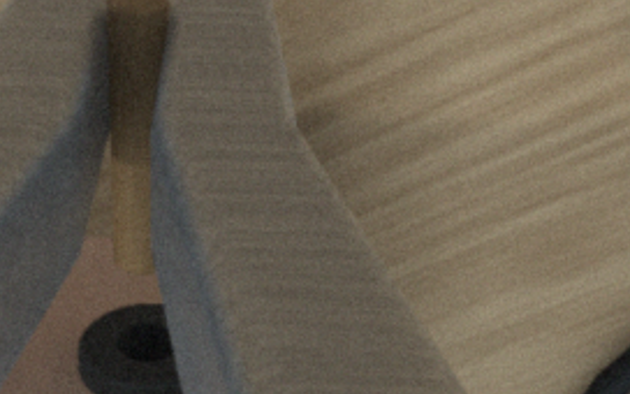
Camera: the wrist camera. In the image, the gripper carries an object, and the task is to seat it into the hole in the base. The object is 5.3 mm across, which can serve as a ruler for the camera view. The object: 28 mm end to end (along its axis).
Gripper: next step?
Move the object 1 mm to the right and 2 mm toward the viewer. Then guide it straight in.

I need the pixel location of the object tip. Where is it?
(142, 264)

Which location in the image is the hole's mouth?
(147, 341)

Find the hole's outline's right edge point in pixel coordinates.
(179, 341)

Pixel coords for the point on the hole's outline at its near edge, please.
(148, 361)

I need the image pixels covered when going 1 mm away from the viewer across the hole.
6.4

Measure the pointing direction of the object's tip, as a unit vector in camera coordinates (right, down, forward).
[-0.02, 0.91, 0.42]

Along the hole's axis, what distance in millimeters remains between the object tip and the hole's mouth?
8 mm

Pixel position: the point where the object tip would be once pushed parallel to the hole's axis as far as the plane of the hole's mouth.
(142, 330)

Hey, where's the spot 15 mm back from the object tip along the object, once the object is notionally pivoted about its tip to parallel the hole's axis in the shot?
(140, 125)

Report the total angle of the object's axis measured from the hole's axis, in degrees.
0 deg
